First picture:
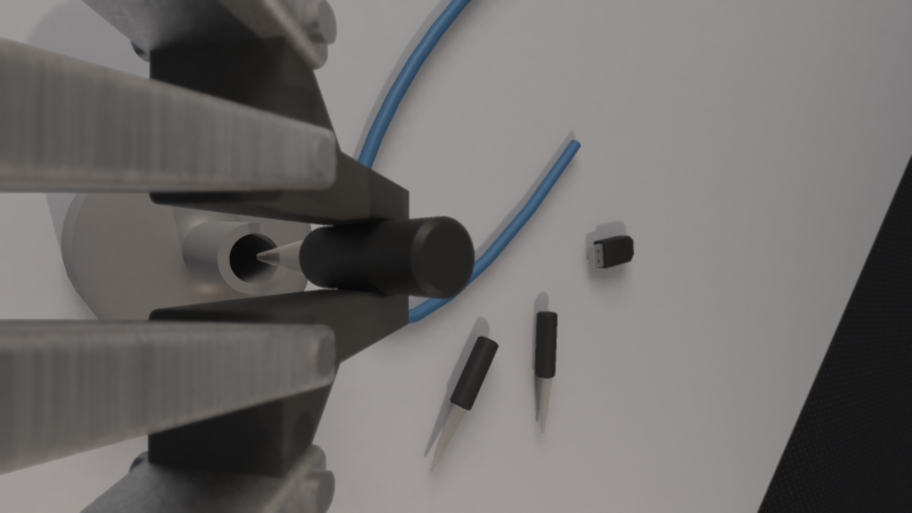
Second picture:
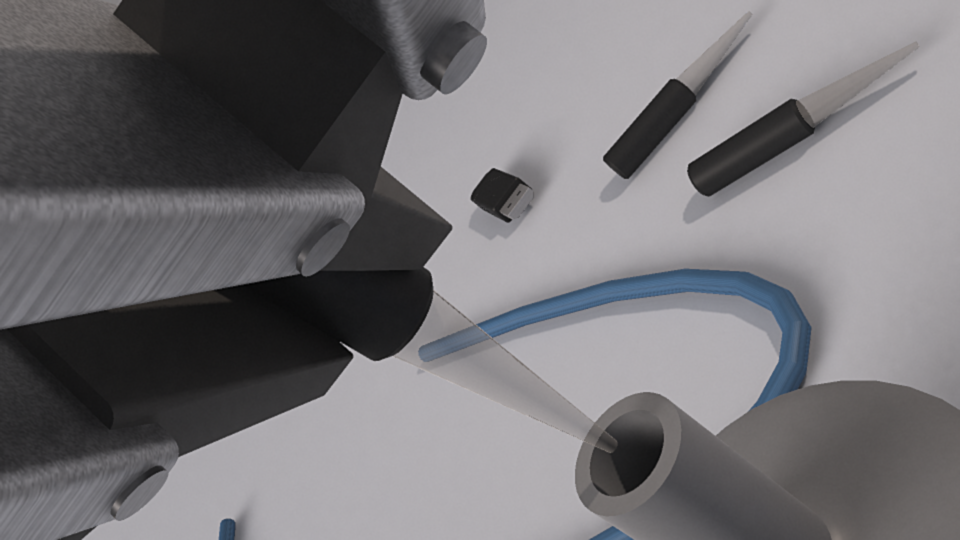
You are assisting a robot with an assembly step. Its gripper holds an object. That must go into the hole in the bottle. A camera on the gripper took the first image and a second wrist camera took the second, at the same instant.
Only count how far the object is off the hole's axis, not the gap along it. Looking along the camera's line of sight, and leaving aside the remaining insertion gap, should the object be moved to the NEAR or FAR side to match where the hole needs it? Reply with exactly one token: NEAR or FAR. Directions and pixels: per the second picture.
NEAR
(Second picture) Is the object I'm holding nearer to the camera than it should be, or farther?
It's farther than it should be.
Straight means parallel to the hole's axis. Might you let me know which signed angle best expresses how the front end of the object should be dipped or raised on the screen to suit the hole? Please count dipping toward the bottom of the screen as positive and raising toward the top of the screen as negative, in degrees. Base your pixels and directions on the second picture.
+3°
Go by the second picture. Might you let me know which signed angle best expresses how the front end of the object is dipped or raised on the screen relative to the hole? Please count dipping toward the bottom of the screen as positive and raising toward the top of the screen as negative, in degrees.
-3°
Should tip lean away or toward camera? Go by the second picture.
away
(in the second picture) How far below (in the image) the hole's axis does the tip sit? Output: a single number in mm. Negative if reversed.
+0.4
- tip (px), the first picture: [260, 256]
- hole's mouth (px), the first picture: [255, 258]
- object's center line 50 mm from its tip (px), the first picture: [371, 257]
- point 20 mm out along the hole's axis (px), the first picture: [287, 264]
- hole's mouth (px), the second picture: [625, 452]
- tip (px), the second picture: [612, 446]
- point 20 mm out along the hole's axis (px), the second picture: [517, 375]
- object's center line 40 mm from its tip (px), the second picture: [358, 289]
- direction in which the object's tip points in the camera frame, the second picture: [0.76, 0.51, 0.40]
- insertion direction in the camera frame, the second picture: [0.71, 0.55, 0.44]
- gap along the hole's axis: 1.8 mm
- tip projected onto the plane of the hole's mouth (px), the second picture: [621, 452]
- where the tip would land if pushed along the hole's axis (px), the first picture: [257, 256]
